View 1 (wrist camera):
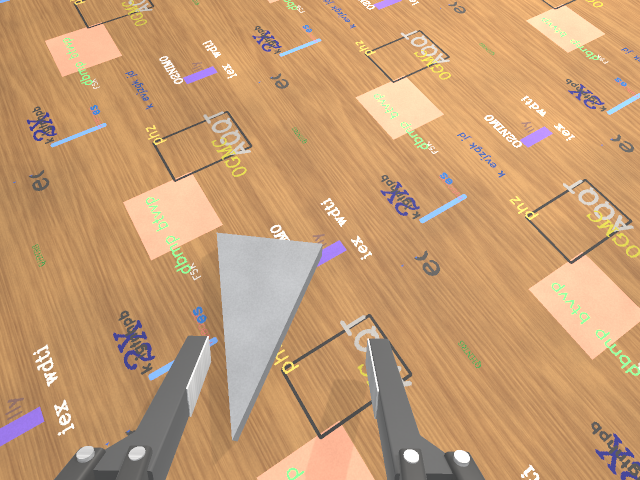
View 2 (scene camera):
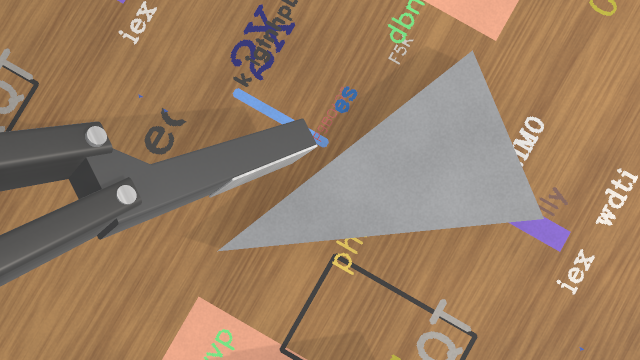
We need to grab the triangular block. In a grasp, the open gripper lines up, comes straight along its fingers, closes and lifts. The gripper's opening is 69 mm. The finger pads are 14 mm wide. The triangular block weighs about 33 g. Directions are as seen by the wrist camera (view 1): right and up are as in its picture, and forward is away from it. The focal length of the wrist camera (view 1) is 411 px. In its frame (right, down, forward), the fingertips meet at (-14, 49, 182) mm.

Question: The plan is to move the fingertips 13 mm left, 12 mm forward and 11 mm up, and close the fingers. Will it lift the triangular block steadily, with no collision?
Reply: Yes.

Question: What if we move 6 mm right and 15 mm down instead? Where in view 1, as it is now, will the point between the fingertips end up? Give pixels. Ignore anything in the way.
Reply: (302, 383)

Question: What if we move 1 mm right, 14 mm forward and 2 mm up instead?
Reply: (293, 337)

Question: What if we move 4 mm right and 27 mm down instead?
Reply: (297, 410)
